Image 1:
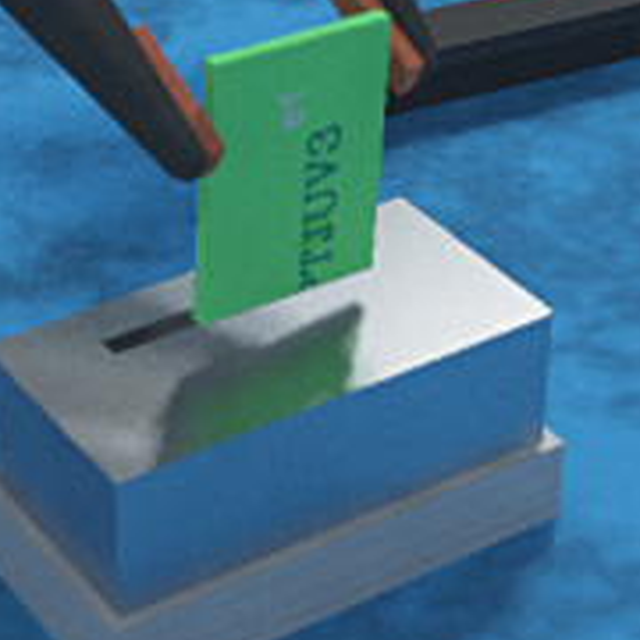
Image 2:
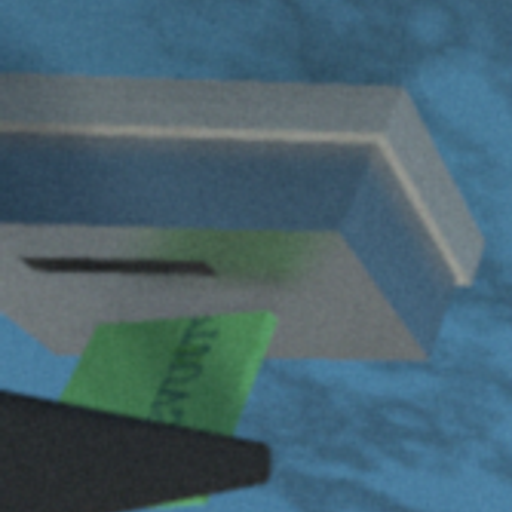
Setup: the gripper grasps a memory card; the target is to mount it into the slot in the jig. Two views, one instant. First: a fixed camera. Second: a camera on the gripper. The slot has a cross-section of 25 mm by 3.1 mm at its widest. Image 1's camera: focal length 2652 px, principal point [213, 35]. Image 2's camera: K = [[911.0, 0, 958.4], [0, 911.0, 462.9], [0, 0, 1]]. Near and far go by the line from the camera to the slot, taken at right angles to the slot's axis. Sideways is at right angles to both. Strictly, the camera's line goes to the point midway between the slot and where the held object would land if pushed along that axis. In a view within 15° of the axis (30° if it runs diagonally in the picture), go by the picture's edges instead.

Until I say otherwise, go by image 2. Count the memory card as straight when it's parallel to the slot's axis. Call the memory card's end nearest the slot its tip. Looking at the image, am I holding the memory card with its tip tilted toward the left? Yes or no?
Yes
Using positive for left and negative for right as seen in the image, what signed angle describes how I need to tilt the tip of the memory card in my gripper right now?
-2°
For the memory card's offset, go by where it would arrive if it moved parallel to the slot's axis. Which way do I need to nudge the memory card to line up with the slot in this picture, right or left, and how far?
Left, 9.6 mm
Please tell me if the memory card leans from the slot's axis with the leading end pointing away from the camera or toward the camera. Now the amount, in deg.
4° away
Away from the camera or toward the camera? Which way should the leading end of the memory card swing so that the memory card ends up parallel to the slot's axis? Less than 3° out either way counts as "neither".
Toward
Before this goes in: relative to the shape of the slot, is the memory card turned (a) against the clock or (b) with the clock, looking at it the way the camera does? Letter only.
a
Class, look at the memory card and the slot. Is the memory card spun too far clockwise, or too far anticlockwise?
anticlockwise
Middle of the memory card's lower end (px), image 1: [284, 294]
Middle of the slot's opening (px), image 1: [201, 313]
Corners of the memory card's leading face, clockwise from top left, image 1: [192, 319], [361, 261], [372, 269], [203, 327]
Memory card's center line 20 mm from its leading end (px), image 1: [293, 135]
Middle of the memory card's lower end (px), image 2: [189, 321]
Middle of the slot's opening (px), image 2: [119, 266]
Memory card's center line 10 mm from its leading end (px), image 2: [165, 374]
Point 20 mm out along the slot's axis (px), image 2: [53, 379]
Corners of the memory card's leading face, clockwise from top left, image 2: [98, 323], [268, 309], [277, 319], [109, 332]
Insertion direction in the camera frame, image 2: [-0.03, -0.86, 0.51]
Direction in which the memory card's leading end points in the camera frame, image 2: [-0.11, -0.84, 0.53]
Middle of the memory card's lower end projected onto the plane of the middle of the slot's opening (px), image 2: [200, 299]
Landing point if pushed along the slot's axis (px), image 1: [284, 324]
